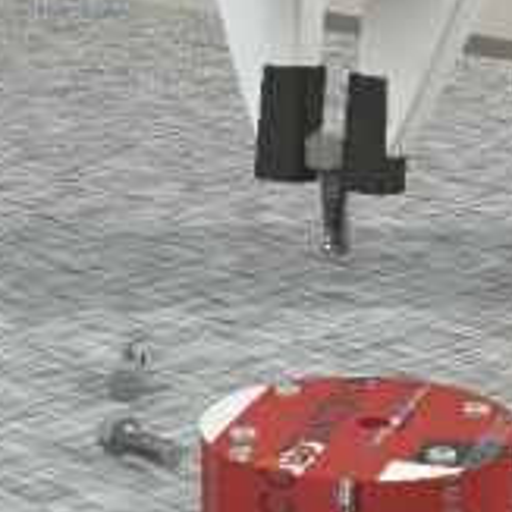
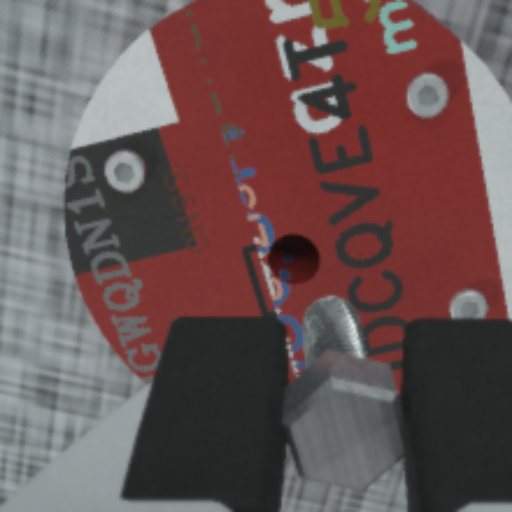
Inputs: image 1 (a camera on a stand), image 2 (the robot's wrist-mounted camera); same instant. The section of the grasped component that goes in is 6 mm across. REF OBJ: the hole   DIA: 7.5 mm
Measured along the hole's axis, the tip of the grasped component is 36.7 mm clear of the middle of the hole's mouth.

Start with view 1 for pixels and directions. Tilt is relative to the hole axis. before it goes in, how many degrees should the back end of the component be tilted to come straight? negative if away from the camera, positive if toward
+2°
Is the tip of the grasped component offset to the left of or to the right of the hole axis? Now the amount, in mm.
7.9 mm left
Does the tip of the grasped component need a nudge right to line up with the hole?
yes
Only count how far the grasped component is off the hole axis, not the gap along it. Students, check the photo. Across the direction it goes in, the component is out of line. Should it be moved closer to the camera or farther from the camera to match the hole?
Farther
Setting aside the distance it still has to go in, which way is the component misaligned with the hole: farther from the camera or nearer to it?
Nearer
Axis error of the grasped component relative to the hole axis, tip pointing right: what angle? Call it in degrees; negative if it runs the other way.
+4
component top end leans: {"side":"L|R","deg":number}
{"side":"L","deg":4}
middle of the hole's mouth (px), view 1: x=373, y=422
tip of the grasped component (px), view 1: x=337, y=254
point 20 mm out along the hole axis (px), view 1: x=375, y=330
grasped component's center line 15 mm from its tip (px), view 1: x=333, y=181
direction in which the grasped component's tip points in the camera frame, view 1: [0.08, 0.96, 0.26]
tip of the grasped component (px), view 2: x=331, y=322
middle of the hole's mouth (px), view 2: x=293, y=259
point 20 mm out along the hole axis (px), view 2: x=285, y=312
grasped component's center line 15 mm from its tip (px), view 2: x=340, y=386
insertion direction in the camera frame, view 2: [-0.01, -0.47, 0.88]
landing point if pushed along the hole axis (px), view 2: x=335, y=221
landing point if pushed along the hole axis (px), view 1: x=335, y=425
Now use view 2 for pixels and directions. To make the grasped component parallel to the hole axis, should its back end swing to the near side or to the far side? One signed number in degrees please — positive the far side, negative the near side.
+1
